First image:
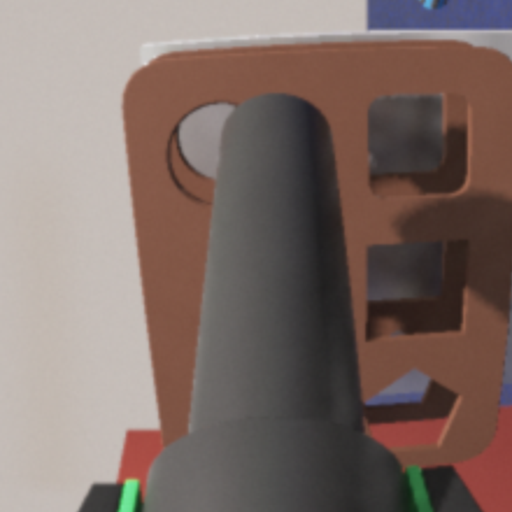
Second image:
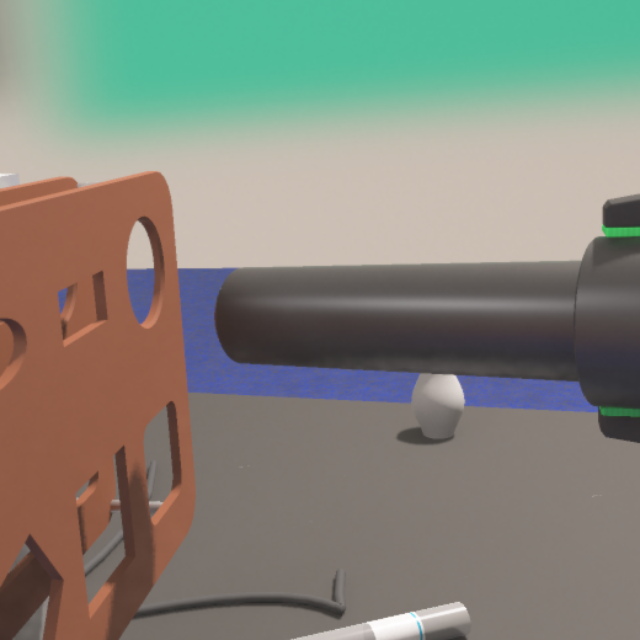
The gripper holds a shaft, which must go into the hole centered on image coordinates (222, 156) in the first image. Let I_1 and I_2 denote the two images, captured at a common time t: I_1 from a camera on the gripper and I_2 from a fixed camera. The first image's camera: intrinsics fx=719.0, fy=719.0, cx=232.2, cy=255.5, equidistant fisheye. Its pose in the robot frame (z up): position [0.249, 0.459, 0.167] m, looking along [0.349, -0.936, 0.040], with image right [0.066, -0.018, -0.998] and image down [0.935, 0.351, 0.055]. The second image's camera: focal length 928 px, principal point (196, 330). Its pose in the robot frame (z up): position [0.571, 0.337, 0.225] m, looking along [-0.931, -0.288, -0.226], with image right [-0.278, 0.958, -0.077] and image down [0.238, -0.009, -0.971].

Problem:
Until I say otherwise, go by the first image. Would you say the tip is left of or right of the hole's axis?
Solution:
Right
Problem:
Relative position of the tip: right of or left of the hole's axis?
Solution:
Right
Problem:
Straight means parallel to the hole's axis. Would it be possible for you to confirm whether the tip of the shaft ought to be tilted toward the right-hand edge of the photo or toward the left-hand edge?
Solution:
It ought to be tilted toward the left-hand edge.
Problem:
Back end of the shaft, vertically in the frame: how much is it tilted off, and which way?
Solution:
20°, down
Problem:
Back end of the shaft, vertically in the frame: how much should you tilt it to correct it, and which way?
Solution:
20°, up
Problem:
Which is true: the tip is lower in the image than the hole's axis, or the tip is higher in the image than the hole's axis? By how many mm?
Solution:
Higher, 11.1 mm
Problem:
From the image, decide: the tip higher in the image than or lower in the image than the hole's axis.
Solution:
Higher
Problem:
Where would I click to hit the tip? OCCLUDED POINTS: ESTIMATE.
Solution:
(276, 138)
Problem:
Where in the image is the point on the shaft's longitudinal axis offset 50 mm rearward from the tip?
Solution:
(277, 256)
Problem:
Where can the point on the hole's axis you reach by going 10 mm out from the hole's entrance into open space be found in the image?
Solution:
(221, 163)
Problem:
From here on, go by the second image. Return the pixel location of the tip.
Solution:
(238, 315)
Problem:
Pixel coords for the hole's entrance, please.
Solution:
(146, 272)
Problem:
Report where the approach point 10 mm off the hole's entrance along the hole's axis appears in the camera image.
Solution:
(176, 271)
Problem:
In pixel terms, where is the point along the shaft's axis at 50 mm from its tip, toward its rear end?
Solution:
(381, 317)
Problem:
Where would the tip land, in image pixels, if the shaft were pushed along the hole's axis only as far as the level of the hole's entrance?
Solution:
(161, 316)
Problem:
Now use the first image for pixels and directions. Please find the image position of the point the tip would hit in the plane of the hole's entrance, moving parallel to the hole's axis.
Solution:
(273, 122)
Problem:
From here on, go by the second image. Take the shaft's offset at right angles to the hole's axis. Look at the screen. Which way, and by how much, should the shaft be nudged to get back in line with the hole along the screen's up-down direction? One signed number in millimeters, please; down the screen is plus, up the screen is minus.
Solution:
-14.3 mm
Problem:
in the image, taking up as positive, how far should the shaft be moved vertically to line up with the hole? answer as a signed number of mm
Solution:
+14.3 mm
